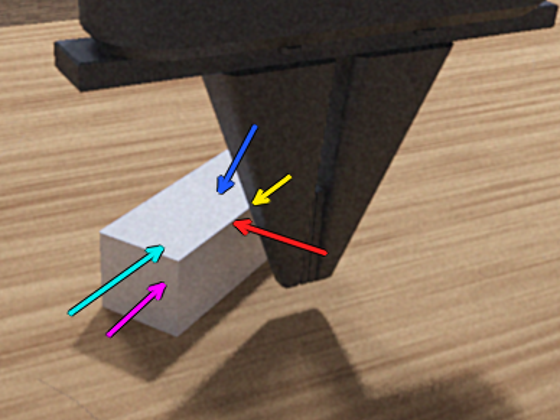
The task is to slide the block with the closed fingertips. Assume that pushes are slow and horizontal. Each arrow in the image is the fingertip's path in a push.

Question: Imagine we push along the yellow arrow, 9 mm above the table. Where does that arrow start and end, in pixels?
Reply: From [289, 176] to [254, 202]

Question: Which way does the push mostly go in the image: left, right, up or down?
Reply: left

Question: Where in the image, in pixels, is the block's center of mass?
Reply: [206, 233]

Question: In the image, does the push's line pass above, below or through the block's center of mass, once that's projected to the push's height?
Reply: Through it

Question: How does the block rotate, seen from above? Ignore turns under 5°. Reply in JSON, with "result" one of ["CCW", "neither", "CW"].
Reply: {"result": "neither"}
